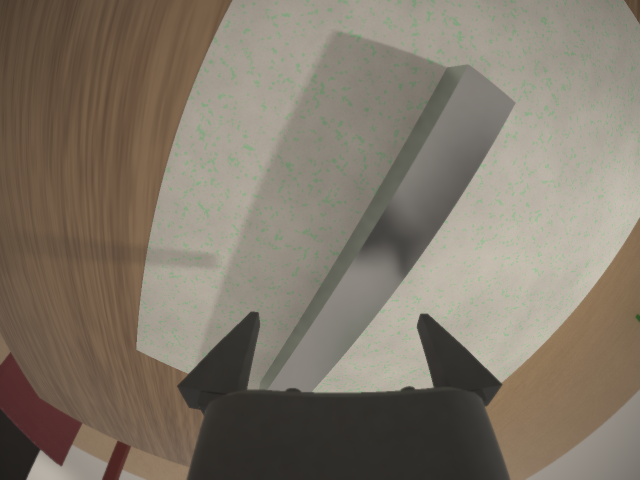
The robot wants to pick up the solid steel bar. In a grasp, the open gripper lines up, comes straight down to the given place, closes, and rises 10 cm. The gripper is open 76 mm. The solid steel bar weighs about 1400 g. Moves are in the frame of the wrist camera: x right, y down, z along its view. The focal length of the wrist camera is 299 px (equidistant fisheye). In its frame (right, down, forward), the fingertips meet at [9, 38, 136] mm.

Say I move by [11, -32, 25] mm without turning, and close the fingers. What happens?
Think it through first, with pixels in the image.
Open fingertips: [287, 248] and [423, 250]
Their height above the table: 6 mm
Way in: clear.
The fingers overlap it by 18 mm from their tips.
Width at the pads: 35 mm
Once gripped, the pads press on it about 20° from head-on.
Weight: about 1400 g
Center of mass: [353, 291], 26 mm horizontally from the middle of where it's gripped
That's more twist than the pads can resist.
Answer: It swings in the fingers, since they grip too far from its center of mass.

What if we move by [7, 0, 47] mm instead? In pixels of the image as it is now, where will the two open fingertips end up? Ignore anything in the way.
[286, 299] and [406, 300]

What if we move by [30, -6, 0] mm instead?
[322, 306] and [472, 303]

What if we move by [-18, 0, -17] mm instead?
[212, 325] and [391, 331]

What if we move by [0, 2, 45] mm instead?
[273, 302] and [395, 304]

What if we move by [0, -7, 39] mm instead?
[272, 289] and [398, 291]

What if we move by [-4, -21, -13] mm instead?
[241, 277] and [420, 280]
